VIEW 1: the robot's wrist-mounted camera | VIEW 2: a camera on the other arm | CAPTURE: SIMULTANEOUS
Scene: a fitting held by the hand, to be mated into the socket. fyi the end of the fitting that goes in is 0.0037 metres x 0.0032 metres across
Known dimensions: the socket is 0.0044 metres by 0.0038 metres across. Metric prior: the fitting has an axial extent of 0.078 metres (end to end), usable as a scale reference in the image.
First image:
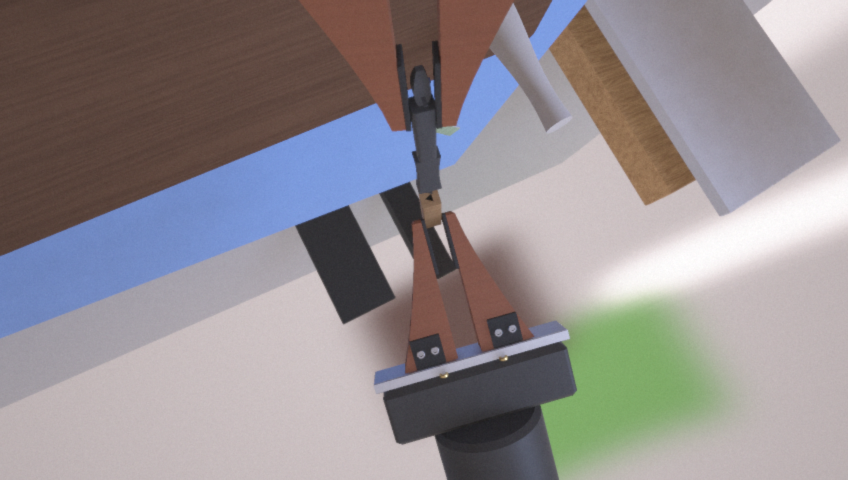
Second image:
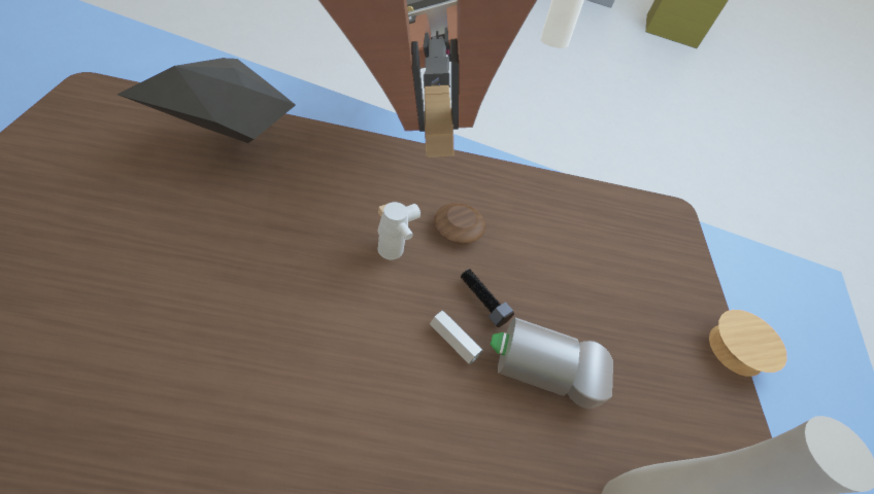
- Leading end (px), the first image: [429, 191]
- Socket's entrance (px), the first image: [429, 198]
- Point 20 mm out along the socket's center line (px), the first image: [428, 182]
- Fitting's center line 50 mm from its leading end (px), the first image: [423, 125]
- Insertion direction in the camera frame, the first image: [0.04, 0.26, 0.97]
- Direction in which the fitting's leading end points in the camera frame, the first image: [0.05, 0.39, 0.92]
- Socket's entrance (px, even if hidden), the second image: [437, 96]
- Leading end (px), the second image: [436, 85]
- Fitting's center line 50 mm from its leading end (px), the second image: [437, 53]
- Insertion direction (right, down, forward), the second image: [0.03, 0.71, -0.70]
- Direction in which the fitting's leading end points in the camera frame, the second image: [-0.01, 0.61, -0.79]
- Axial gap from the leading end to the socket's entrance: 9 mm
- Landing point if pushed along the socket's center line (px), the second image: [437, 96]
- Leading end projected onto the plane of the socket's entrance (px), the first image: [429, 198]
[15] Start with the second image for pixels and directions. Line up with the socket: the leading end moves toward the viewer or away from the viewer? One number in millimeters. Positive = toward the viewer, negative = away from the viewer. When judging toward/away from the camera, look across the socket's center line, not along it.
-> 0
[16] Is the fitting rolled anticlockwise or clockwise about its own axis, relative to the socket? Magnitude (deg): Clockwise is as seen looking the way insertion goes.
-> Hard to tell from this view: probably between 19 deg clockwise and 9 deg anticlockwise. I'd look again from closer, or from another side.
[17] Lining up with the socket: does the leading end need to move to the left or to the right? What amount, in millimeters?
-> 0 mm
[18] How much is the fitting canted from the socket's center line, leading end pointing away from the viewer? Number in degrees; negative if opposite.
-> -8
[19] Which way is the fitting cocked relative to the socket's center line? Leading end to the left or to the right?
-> Left
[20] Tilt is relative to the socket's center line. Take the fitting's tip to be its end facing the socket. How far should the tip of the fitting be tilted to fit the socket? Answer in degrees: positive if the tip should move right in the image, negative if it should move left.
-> +2°
